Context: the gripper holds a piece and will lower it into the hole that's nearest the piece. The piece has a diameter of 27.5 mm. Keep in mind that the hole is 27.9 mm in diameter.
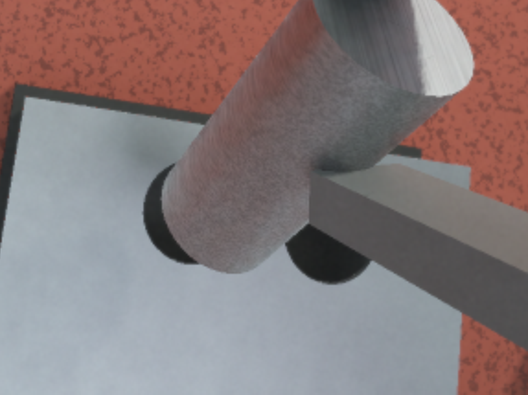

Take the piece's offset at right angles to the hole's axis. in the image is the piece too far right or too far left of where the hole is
too far left
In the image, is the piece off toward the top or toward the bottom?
Top
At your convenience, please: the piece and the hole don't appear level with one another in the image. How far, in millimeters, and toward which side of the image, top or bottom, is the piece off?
Toward the top, 7 mm
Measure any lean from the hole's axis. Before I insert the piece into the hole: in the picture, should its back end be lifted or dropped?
Dropped
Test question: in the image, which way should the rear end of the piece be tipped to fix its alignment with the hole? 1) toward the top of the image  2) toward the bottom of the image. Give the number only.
2
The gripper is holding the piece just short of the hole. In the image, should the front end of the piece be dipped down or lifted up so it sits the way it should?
up
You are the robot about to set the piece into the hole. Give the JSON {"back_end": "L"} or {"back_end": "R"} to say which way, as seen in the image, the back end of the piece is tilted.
{"back_end": "R"}
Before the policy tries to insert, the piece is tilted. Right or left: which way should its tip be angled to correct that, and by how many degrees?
Right, 10.0 degrees
